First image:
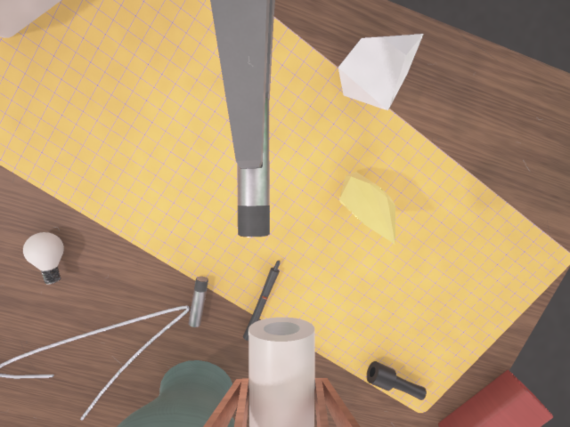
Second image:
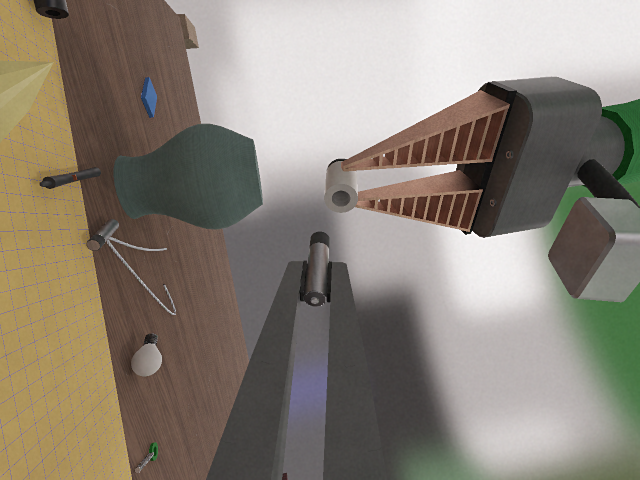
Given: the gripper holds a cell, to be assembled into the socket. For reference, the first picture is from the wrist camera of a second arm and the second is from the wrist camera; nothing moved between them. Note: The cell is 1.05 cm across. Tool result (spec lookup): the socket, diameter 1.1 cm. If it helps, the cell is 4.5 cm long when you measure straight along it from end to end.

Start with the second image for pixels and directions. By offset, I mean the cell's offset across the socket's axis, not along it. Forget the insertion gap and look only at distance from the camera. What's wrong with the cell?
Too far from the camera.
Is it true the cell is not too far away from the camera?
No
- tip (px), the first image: [253, 235]
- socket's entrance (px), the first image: [281, 328]
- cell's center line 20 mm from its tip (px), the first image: [253, 173]
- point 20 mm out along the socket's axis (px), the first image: [281, 262]
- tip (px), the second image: [320, 238]
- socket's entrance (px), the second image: [341, 198]
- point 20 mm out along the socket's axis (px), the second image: [340, 218]
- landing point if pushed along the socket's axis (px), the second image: [322, 211]
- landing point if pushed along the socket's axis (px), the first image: [254, 316]
